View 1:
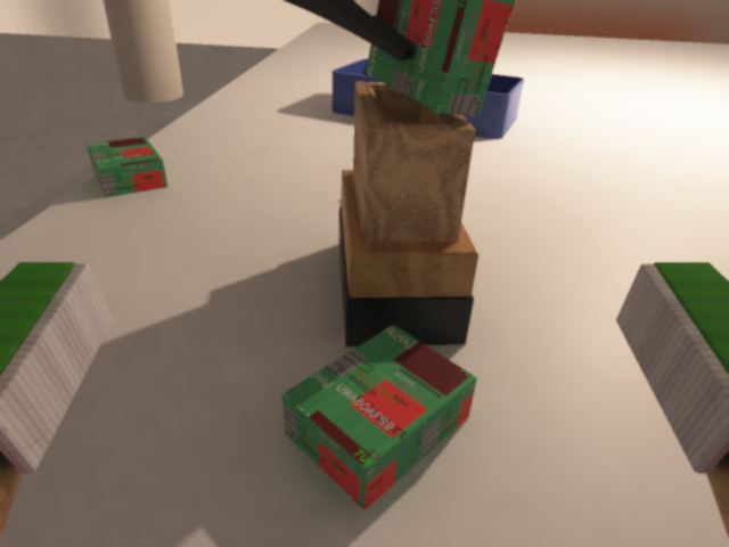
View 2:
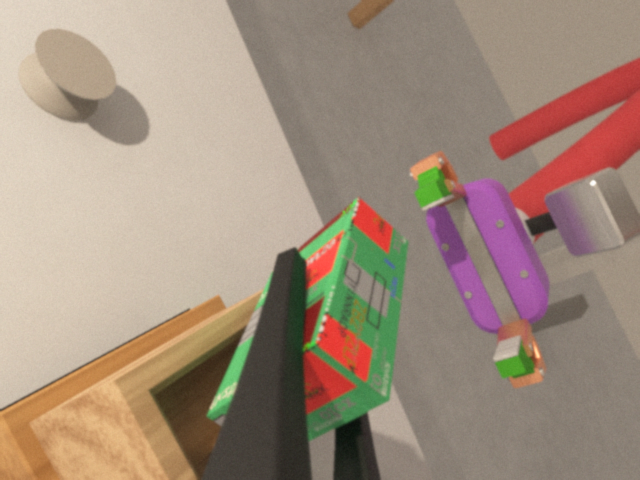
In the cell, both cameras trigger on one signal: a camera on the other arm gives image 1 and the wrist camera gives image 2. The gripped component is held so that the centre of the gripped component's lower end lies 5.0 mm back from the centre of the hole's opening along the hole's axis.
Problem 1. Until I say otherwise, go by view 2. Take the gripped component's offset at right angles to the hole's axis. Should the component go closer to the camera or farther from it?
Closer
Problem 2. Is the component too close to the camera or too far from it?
Too far
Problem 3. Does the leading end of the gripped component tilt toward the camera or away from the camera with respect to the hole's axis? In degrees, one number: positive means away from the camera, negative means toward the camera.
1.8
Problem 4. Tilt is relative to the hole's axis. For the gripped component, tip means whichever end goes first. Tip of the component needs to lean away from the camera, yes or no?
No
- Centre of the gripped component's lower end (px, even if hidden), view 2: [271, 353]
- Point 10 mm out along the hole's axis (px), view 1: [409, 78]
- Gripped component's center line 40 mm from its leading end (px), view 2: [366, 286]
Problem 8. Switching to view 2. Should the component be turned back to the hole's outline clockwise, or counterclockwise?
clockwise
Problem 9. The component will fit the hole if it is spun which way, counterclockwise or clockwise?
clockwise
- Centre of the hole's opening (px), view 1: [407, 102]
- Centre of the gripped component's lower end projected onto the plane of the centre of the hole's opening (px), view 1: [417, 105]
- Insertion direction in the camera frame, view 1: [-0.04, 0.84, 0.54]
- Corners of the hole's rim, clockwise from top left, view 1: [373, 85], [422, 86], [449, 123], [387, 122]
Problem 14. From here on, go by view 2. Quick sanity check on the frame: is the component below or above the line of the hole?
Above
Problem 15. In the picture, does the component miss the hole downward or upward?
It misses upward in the picture.
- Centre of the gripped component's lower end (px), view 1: [418, 93]
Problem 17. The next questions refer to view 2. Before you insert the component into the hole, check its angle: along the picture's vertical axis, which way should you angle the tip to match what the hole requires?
Up
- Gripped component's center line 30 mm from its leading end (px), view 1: [437, 15]
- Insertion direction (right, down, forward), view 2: [-0.72, 0.40, 0.56]
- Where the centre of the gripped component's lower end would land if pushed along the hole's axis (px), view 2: [260, 357]
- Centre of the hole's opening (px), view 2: [257, 376]
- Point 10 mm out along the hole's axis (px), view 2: [280, 366]
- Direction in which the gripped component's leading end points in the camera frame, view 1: [-0.19, 0.83, 0.52]
